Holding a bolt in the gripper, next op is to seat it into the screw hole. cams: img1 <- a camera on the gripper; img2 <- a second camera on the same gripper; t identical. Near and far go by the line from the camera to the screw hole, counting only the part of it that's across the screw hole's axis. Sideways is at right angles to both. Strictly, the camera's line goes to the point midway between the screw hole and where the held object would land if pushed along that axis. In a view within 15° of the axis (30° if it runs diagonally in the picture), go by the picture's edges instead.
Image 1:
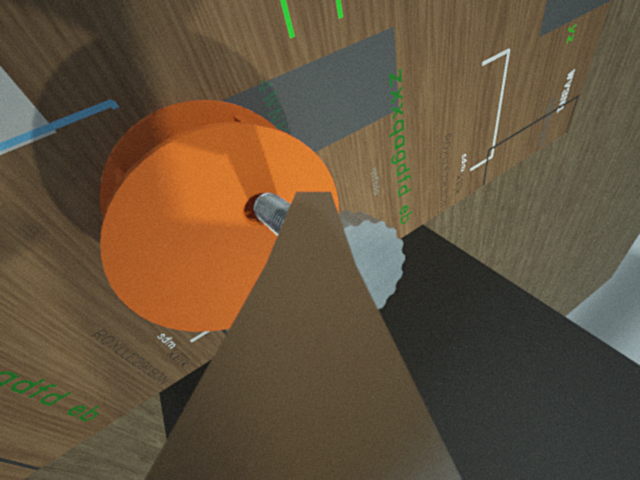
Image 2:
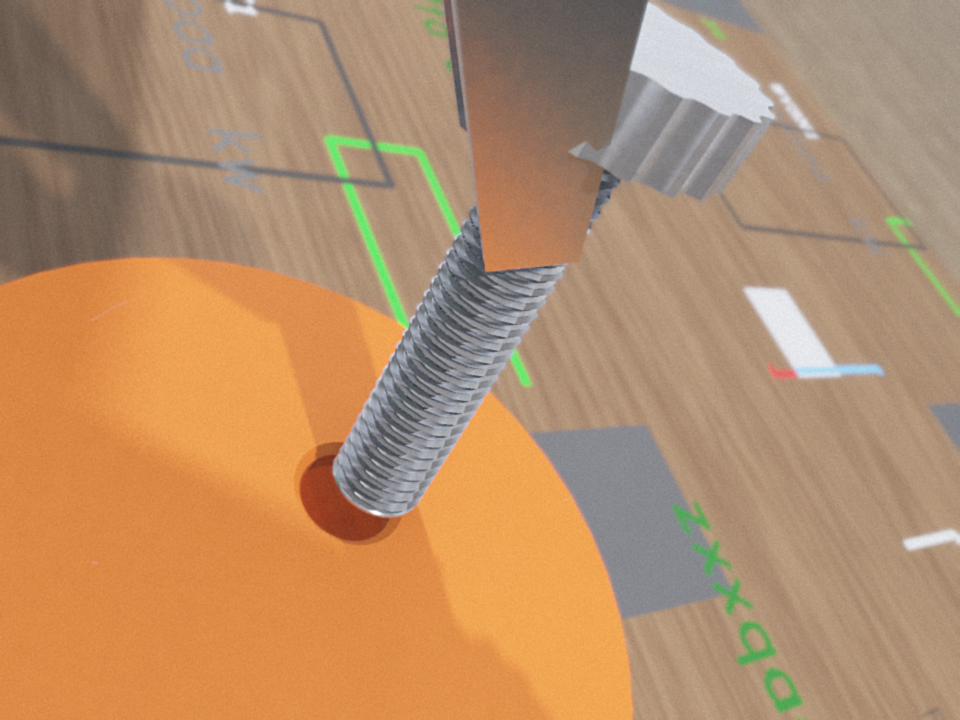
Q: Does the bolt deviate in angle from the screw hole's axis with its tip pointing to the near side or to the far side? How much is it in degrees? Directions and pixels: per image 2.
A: Near side, 8 degrees
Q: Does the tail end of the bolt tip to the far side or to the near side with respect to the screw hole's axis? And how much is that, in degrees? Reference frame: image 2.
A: Far side, 8 degrees
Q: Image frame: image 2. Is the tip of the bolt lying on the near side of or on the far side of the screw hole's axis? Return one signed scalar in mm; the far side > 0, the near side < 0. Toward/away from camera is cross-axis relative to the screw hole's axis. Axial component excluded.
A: 3.6
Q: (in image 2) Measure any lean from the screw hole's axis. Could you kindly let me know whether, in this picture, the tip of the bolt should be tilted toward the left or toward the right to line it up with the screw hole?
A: The tip should be tilted toward the left.
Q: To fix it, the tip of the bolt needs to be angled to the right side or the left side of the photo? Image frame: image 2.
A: It needs to be angled to the left side.
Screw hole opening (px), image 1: x=259, y=209
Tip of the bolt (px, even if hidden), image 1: x=267, y=206
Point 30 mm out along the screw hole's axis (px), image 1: x=283, y=238
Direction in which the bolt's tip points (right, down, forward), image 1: [-0.49, -0.36, 0.80]
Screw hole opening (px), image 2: x=350, y=491
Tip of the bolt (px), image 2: x=375, y=483
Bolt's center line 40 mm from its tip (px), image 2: x=481, y=302
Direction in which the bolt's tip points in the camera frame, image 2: [-0.44, 0.72, 0.53]
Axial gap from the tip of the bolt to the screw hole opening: 1.5 mm
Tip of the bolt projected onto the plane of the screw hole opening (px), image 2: x=371, y=487
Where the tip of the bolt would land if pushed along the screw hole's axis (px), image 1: x=266, y=205
